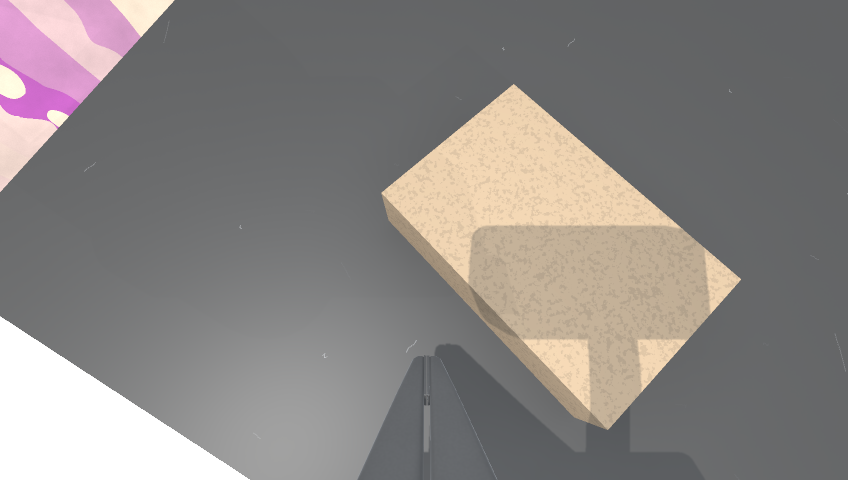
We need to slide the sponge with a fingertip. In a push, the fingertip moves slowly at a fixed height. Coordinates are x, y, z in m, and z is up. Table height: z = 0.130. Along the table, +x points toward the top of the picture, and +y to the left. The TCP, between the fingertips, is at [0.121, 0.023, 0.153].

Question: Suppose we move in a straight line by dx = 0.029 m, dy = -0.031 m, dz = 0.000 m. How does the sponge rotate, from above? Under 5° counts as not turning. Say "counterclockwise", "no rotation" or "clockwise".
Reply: no rotation
